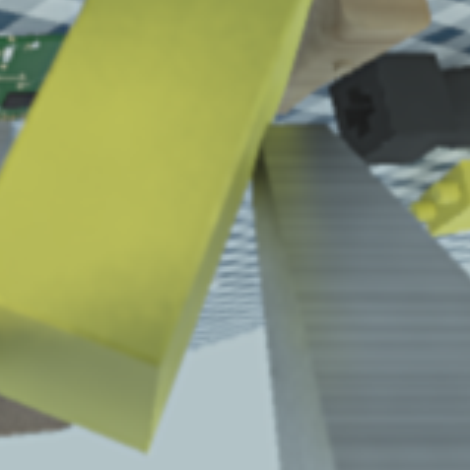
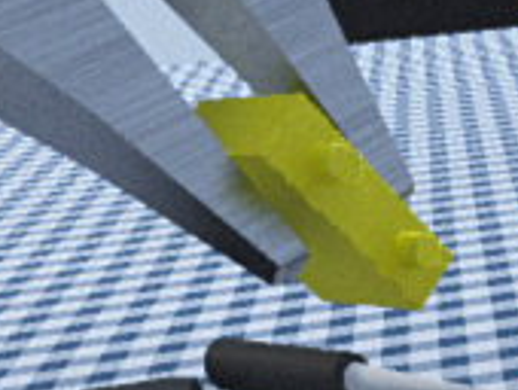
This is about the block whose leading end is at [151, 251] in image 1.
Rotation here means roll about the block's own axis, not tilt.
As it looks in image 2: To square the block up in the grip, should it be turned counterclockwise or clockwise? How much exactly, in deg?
clockwise, 21°

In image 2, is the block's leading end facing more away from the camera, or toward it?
toward
